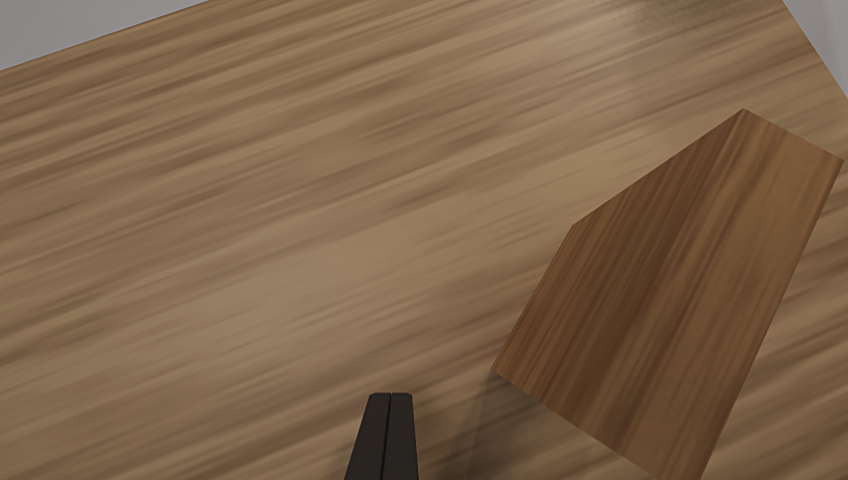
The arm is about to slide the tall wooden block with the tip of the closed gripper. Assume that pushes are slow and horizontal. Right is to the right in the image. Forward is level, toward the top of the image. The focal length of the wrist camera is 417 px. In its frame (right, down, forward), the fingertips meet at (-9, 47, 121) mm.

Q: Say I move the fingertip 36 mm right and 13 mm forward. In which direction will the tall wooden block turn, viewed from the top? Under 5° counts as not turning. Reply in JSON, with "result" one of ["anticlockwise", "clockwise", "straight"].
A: {"result": "anticlockwise"}

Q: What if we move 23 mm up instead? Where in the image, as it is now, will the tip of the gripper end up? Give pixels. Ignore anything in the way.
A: (383, 419)

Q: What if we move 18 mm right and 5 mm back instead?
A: (453, 418)
